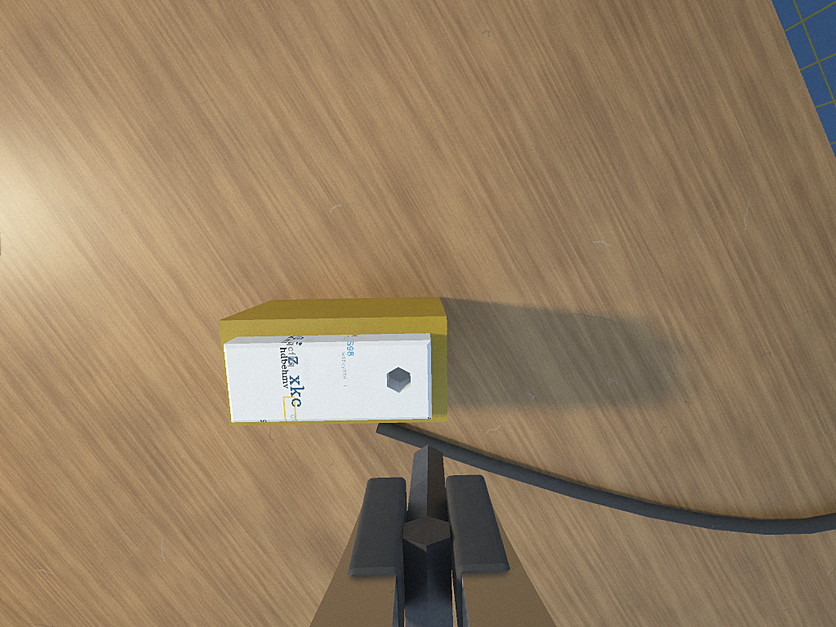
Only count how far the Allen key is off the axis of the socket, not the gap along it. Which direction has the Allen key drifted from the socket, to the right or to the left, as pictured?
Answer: It has drifted to the right.

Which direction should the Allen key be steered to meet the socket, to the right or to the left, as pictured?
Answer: It should be steered to the left.

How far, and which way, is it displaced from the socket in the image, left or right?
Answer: 9.3 mm right

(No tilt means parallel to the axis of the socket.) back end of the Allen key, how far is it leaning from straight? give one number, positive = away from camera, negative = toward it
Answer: -9°

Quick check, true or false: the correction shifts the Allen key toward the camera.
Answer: True

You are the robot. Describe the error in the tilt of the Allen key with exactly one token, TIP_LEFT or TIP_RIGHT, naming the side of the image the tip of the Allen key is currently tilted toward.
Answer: TIP_RIGHT
